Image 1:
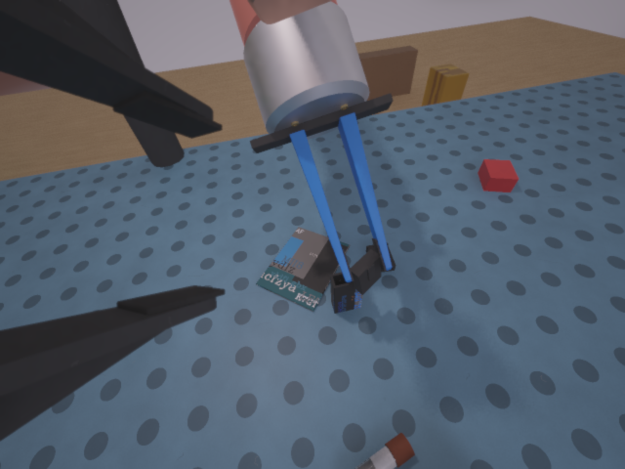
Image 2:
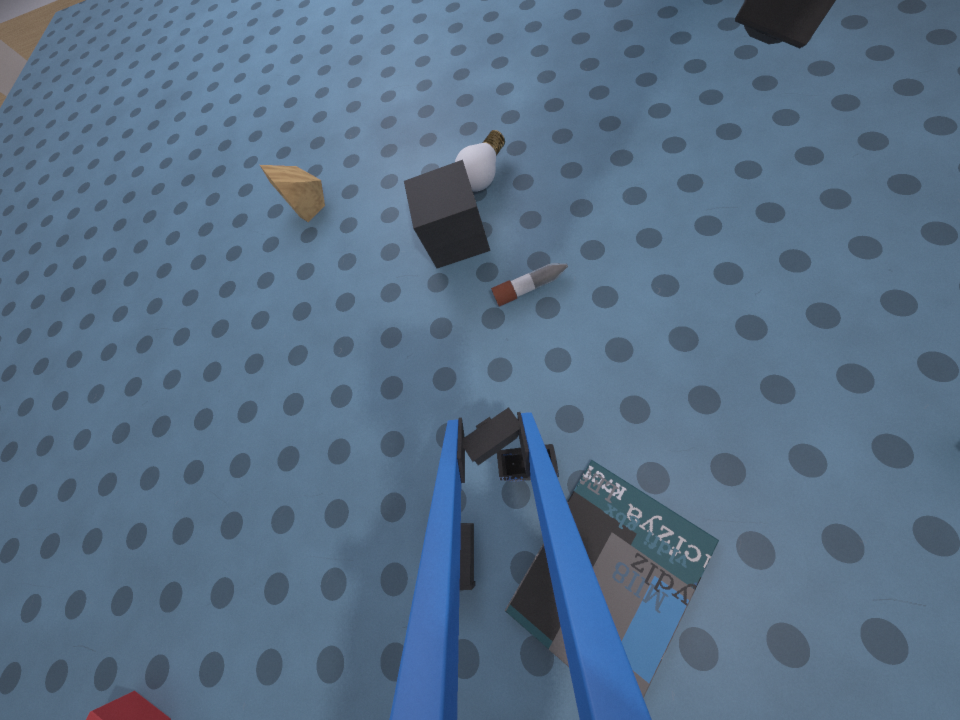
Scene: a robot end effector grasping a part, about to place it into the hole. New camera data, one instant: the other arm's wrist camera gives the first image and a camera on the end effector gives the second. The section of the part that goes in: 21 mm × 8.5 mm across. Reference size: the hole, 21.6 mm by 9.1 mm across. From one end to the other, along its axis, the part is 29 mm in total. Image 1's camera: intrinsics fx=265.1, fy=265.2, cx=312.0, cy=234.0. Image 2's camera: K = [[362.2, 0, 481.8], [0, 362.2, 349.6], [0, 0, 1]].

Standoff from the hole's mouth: 1.9 mm
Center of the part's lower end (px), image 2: (492, 443)
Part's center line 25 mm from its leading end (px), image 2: (491, 435)
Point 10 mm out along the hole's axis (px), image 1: (347, 270)

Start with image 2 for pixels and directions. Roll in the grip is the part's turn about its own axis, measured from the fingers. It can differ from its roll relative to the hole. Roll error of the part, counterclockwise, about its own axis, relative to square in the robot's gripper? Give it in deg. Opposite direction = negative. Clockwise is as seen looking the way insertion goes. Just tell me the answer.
+28.7
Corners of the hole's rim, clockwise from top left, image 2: (500, 454), (549, 448), (553, 470), (503, 475)

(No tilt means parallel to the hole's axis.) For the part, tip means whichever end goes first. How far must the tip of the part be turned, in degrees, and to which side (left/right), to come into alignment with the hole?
9.4 degrees, right

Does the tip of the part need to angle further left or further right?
Further right

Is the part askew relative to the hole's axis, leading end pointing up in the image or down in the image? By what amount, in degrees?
Down, 1.0 degrees

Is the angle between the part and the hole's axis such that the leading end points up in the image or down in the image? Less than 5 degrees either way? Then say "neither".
neither
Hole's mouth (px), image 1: (347, 278)

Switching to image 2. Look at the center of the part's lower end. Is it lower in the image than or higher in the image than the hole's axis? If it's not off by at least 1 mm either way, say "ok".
Higher
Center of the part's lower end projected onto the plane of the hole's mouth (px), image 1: (367, 284)

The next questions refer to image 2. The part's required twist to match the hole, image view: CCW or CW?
CW
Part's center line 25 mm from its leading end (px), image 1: (365, 265)
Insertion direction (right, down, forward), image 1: [0.07, 0.66, 0.75]
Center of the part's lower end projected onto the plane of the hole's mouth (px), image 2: (493, 444)
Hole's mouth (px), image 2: (526, 462)
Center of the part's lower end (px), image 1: (368, 282)
